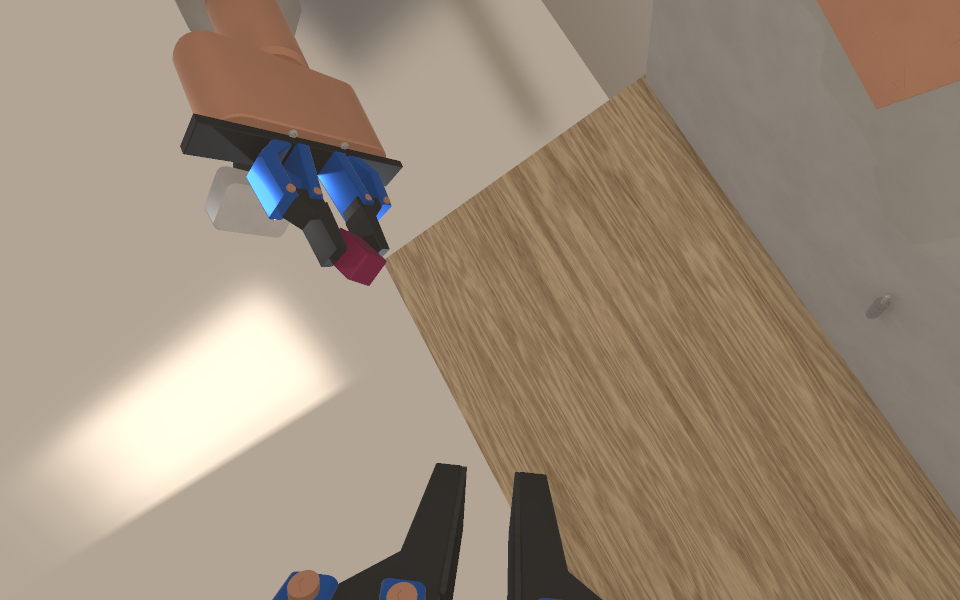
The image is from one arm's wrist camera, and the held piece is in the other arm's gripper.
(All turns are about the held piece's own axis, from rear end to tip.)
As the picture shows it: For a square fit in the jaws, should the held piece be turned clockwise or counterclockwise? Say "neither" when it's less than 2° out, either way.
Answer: Counterclockwise
